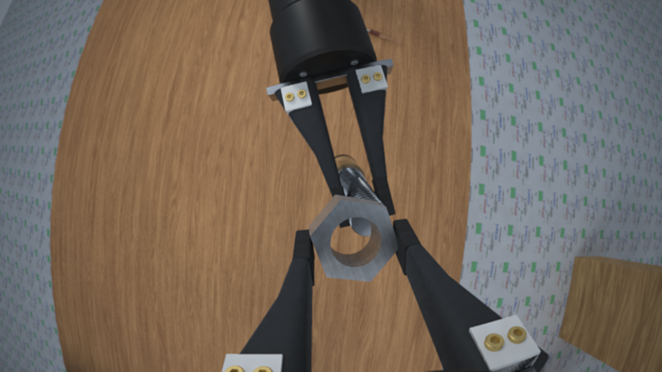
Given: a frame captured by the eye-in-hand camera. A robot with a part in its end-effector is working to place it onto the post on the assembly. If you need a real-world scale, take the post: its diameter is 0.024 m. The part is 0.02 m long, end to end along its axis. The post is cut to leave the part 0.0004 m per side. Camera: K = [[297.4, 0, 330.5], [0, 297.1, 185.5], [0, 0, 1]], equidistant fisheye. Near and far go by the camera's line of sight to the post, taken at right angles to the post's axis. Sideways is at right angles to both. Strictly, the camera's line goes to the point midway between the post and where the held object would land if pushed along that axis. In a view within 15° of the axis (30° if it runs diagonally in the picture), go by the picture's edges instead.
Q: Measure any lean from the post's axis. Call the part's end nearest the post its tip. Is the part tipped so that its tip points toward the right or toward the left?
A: Its tip points toward the left.
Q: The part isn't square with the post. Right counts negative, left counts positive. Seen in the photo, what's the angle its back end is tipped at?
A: -6.2°
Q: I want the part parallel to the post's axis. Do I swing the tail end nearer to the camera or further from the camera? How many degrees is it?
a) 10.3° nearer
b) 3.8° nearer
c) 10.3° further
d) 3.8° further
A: c
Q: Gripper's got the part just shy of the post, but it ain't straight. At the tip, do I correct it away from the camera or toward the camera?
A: Toward
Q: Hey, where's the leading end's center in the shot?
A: (348, 232)
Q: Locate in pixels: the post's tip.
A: (369, 219)
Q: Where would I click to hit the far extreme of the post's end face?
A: (375, 234)
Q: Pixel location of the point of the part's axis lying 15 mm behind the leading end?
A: (354, 239)
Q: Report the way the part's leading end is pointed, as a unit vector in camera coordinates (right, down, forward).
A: [-0.12, -0.09, 0.99]
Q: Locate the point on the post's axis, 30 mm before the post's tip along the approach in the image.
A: (382, 243)
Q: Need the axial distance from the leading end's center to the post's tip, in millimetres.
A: 12.1
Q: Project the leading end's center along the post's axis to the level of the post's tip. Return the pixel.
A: (345, 223)
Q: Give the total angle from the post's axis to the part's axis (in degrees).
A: 12.0
